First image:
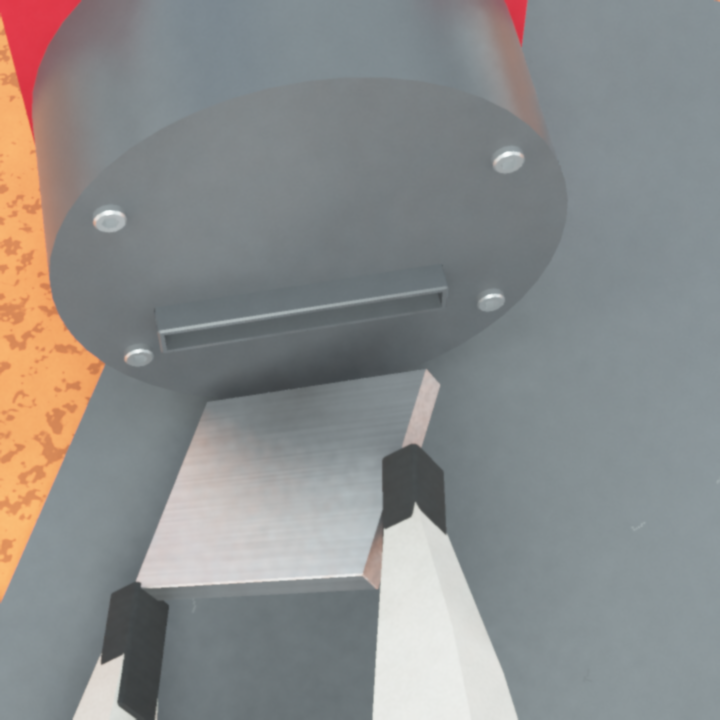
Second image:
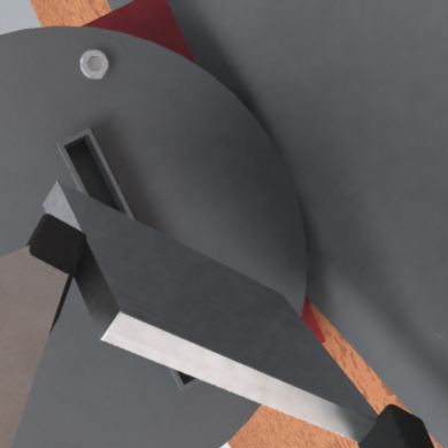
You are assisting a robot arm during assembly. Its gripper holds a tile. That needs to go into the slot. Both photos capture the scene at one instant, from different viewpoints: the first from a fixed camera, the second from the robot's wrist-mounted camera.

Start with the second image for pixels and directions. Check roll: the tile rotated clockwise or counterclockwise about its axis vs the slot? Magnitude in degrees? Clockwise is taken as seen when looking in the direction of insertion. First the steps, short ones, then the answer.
Across its leading end, its midline runs from (165, 263) to (179, 242)
Matched to the slot, that would run from (160, 258) to (184, 246)
So it's rolled about 35° counterclockwise
Answer: counterclockwise, 35 degrees

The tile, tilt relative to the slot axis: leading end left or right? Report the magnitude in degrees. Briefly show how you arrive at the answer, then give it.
Leading end at (172, 252)
30 mm back along its center line: (225, 334)
If it were straight, that would be at (198, 263)
The difference has a component of 30.9 px right
At about 5.89 px/mm, that's 30.9 / 5.89 = 5.2 mm
Its back end leans asin(5.2 / 30) = 10° that way, so its leading end points left
Answer: left, 10 degrees

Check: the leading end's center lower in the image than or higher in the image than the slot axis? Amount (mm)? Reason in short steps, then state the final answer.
Leading end at (172, 252), slot at (137, 263)
Gap along the axis ≈ 13.5 mm
Pushed straight in, it lands at (163, 248)
Its miss has a component of 14.4 px up in the image
Scale that way ≈ 4.69 px/mm
Offset = 14.4 / 4.69 = 3.1 mm
Answer: higher, 3.1 mm

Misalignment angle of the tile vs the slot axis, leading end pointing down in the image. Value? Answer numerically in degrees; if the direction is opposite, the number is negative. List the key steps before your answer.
Leading end at (172, 252)
30 mm back along its center line: (225, 334)
If it were straight, that would be at (198, 263)
The difference has a component of 73.6 px down in the image
At about 5.96 px/mm, that's 73.6 / 5.96 = 12.3 mm
Its back end leans asin(12.3 / 30) = 24° that way, so its leading end points up in the image
Answer: -24
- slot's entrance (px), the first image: (305, 321)
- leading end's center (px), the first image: (318, 393)
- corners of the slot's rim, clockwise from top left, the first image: (164, 335), (442, 291), (441, 307), (167, 350)
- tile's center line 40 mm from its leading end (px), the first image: (258, 564)
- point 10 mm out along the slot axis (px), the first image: (313, 361)
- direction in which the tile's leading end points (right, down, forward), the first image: [0.27, -0.80, 0.54]
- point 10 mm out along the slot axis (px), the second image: (142, 267)
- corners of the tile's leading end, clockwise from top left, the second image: (56, 179), (281, 293), (267, 312), (42, 203)
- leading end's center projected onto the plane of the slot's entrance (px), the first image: (307, 338)
